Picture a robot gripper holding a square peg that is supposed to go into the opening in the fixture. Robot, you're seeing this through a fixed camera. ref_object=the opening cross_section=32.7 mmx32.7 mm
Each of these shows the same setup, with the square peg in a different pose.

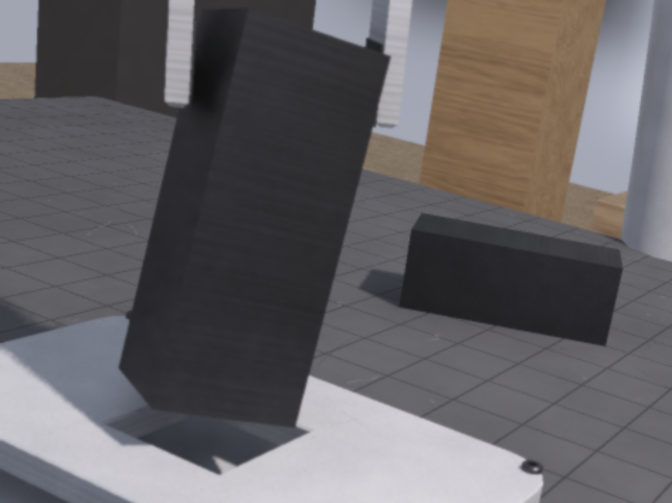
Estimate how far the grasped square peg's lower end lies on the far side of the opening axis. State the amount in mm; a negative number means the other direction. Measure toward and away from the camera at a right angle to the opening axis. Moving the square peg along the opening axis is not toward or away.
2.0
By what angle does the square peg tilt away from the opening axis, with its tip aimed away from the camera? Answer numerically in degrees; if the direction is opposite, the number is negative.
-10

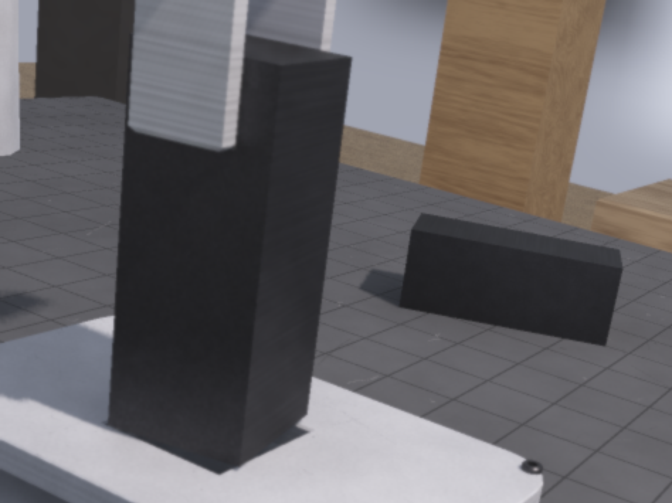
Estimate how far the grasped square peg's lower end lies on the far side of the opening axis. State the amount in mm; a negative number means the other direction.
0.1
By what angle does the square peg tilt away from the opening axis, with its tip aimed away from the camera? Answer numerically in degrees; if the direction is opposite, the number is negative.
1

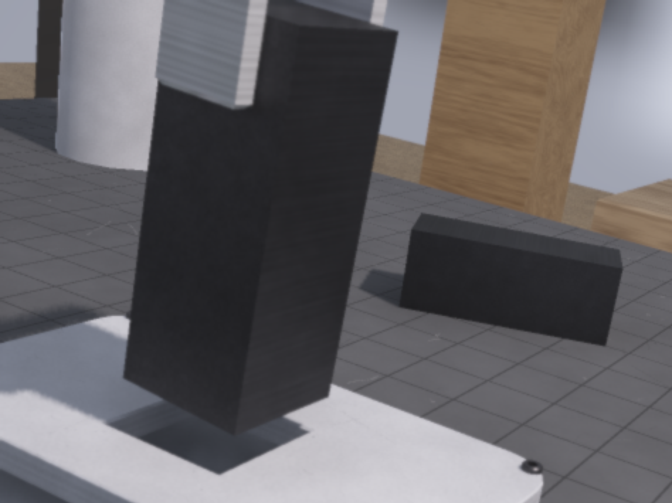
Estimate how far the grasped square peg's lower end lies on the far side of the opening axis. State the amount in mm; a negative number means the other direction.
-0.5
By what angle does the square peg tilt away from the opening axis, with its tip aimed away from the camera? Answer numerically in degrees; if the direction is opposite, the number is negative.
2

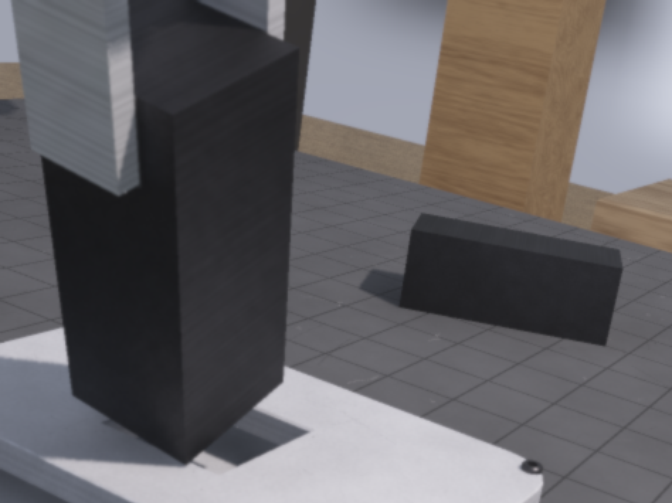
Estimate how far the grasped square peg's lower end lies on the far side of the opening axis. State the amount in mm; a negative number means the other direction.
-0.4
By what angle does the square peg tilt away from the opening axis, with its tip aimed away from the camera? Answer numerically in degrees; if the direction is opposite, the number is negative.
22

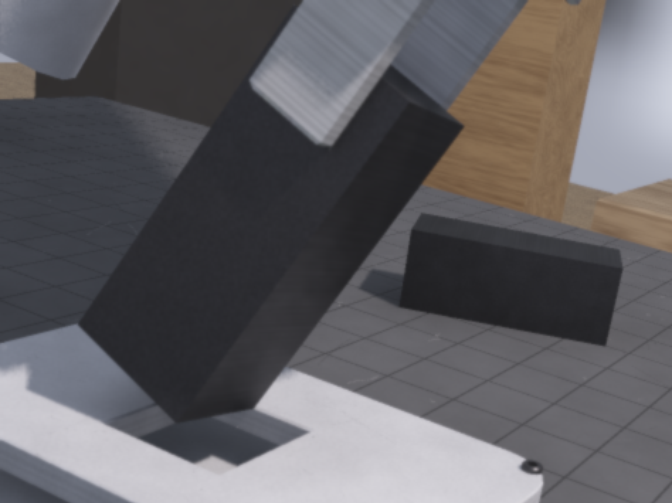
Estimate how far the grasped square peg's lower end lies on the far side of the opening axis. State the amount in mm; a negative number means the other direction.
7.5
